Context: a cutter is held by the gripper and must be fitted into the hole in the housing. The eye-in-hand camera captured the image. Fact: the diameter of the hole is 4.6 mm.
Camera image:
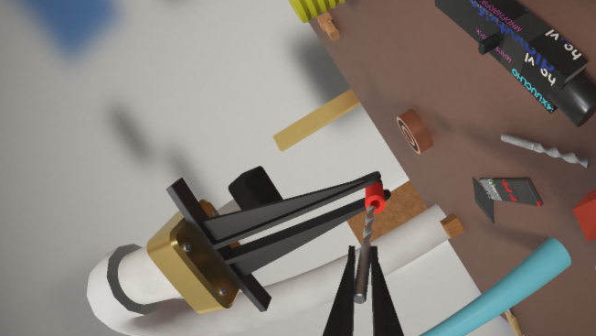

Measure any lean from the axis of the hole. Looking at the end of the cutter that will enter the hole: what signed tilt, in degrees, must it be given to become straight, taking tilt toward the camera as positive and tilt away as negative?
2°

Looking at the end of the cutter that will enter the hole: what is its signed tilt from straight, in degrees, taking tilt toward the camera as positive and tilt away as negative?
-2°

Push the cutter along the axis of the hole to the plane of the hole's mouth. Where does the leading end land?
(371, 200)

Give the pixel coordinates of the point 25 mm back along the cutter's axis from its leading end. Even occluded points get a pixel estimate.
(367, 239)

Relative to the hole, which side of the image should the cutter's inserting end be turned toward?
Left

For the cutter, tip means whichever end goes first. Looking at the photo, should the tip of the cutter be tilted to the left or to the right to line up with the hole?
To the left.

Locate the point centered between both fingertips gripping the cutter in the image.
(363, 252)

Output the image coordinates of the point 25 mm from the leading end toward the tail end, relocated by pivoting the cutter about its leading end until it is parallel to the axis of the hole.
(373, 240)

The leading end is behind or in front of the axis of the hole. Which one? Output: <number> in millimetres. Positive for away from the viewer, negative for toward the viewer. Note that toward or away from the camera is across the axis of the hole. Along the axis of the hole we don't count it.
-2.0

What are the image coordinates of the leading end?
(371, 207)

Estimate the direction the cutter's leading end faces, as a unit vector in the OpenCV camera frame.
[0.07, -0.24, 0.97]

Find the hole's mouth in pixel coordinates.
(375, 204)

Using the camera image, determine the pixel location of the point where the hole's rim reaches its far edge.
(375, 208)
